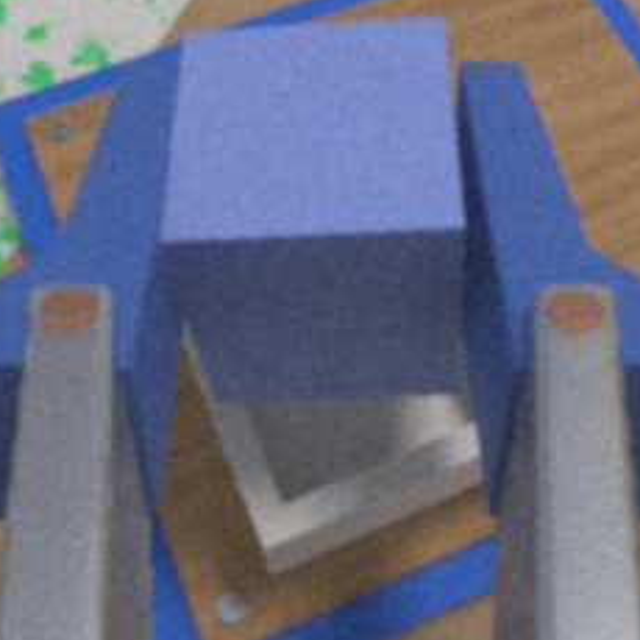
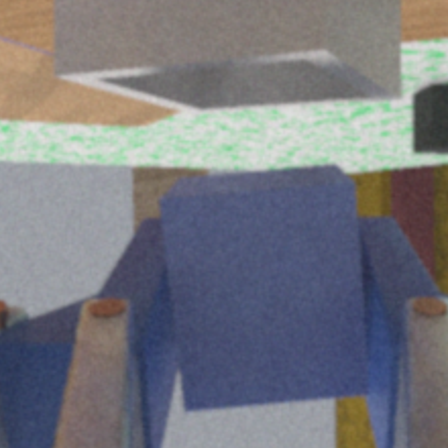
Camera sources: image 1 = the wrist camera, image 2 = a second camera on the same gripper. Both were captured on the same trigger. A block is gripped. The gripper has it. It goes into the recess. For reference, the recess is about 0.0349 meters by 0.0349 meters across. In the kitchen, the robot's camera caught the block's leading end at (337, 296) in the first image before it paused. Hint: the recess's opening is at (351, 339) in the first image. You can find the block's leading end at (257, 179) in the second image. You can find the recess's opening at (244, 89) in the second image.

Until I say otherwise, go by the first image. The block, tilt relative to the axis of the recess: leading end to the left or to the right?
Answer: Right
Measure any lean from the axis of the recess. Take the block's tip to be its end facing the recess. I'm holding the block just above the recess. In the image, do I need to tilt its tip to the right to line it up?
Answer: No
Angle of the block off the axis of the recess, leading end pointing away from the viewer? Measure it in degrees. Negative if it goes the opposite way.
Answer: -10
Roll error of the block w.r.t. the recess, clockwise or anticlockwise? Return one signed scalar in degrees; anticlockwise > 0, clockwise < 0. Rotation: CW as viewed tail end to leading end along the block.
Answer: -23
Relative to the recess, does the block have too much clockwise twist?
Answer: Yes.
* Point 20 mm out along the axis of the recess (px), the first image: (354, 282)
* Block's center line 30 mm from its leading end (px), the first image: (314, 143)
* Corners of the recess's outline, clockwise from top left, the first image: (192, 279), (410, 196), (519, 403), (283, 505)
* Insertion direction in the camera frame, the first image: [0.00, 0.48, 0.88]
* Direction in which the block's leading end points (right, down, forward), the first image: [0.09, 0.62, 0.78]
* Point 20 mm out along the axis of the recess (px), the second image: (244, 209)
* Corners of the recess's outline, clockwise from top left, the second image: (93, 79), (306, 59), (373, 97), (201, 109)
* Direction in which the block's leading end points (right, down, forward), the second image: [-0.09, -0.98, -0.17]
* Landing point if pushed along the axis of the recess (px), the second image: (256, 89)
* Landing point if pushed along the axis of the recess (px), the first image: (336, 337)
